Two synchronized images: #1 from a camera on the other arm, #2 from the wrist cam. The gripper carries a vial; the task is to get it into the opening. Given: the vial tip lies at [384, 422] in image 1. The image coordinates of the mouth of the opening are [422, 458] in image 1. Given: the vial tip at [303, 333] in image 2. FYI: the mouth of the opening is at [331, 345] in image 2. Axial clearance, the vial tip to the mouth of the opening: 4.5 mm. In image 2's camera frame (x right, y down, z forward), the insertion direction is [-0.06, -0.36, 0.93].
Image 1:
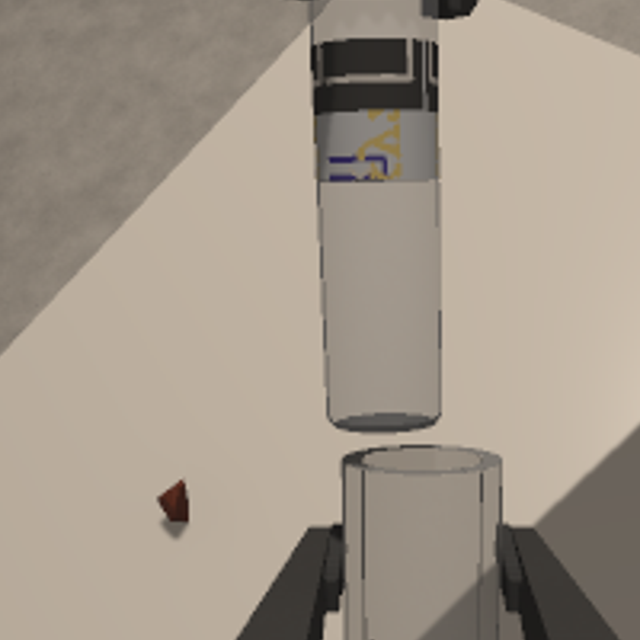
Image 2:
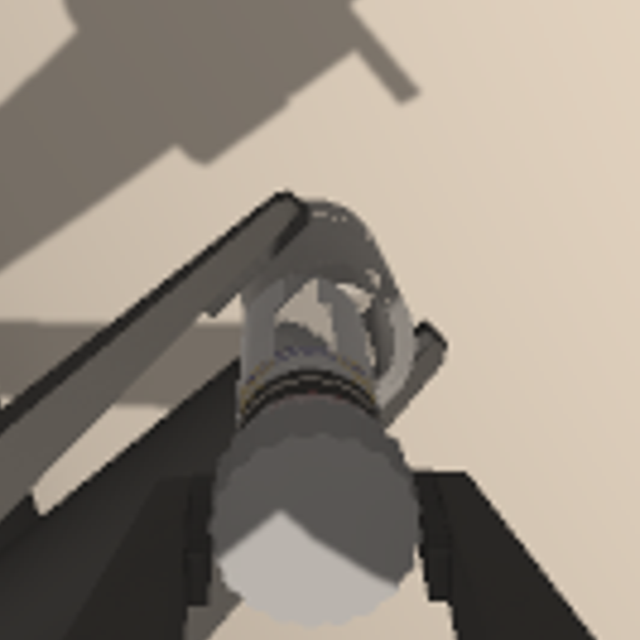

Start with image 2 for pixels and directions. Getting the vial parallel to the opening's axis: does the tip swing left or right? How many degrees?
3 degrees left
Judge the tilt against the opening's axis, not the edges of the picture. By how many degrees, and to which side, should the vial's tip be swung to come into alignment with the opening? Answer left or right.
3 degrees, left
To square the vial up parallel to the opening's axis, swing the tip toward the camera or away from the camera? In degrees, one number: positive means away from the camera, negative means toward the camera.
0
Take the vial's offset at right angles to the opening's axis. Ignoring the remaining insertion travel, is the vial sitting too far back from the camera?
No.
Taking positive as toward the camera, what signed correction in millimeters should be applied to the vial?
-3.6 mm
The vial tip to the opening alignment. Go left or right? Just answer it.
right
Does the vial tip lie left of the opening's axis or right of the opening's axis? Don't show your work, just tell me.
left
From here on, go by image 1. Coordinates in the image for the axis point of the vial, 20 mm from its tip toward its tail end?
[379, 252]
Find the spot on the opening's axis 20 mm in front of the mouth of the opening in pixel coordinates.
[423, 291]
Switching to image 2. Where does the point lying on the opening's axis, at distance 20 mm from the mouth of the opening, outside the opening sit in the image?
[346, 397]
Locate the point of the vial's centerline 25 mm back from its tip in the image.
[307, 405]
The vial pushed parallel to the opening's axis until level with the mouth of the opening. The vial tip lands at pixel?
[300, 322]
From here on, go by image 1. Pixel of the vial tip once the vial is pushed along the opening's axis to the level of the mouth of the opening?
[384, 459]
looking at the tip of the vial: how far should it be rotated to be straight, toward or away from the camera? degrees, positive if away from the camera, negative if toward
-3°
